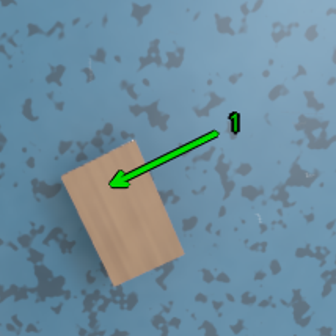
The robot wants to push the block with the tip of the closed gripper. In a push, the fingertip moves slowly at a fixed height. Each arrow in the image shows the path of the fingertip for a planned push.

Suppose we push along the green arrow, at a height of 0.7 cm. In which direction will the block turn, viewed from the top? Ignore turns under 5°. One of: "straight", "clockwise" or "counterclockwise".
counterclockwise
